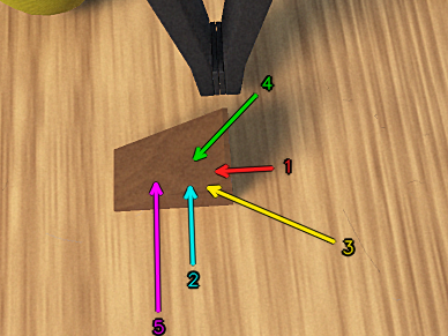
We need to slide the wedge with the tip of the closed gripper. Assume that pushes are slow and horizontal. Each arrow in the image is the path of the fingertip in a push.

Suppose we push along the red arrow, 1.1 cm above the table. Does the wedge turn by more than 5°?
No
